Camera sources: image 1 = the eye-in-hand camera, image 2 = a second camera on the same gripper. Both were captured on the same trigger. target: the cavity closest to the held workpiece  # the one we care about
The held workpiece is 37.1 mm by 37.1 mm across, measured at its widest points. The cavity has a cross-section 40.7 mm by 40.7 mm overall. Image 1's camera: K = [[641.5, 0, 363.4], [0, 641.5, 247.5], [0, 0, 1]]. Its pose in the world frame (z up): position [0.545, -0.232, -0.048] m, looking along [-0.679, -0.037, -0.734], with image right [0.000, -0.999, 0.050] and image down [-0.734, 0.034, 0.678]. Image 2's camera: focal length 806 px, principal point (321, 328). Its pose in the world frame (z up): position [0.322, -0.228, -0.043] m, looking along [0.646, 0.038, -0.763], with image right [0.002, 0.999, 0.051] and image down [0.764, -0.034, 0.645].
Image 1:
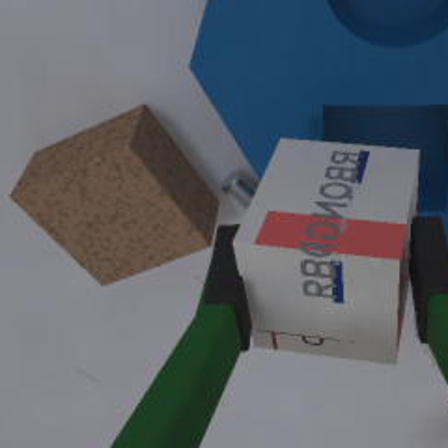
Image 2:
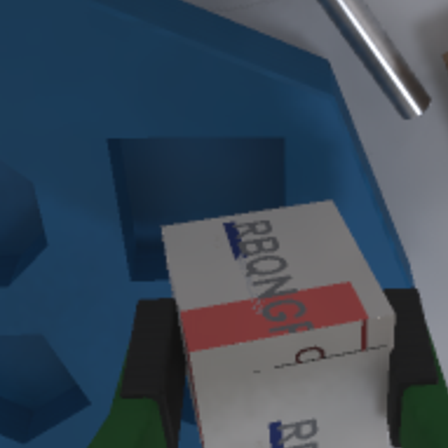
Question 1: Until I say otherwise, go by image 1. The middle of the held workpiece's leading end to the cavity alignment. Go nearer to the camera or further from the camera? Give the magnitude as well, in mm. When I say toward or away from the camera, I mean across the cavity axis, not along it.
5.4 mm further
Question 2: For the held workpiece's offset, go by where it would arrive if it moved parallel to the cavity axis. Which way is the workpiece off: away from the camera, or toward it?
toward
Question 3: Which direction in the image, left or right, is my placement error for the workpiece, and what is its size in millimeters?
Left, 12.2 mm
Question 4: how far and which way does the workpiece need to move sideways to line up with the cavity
12.2 mm right
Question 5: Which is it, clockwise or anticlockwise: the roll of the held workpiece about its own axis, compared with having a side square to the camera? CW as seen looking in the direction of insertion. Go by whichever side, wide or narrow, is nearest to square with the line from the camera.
Anticlockwise
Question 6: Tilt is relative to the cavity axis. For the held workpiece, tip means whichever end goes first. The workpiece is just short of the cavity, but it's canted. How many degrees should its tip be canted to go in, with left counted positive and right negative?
+12.4°
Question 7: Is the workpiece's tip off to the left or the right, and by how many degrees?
The right, 12.4°
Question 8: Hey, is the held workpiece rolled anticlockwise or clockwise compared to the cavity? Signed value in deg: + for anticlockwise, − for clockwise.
+1.9
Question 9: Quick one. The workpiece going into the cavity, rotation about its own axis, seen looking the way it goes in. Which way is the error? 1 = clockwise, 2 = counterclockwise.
2
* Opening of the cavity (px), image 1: (388, 162)
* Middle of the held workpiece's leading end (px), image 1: (351, 198)
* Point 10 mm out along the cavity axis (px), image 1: (391, 181)
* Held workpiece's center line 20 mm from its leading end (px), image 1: (337, 246)
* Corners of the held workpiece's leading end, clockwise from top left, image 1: (280, 138), (419, 149), (413, 253), (293, 240)
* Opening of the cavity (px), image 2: (203, 213)
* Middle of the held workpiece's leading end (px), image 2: (254, 282)
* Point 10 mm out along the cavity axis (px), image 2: (200, 236)
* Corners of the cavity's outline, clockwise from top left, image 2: (106, 138), (285, 136), (286, 278), (130, 281)
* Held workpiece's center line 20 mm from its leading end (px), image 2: (273, 337)
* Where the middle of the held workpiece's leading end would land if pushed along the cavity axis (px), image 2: (255, 226)
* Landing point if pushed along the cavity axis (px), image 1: (348, 152)
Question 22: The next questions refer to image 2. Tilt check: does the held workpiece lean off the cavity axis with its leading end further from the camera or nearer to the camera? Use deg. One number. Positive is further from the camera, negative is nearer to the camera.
+2.3
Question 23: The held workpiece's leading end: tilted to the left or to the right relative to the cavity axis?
Left
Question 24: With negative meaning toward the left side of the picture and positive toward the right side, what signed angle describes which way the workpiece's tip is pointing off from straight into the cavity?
-12.2°
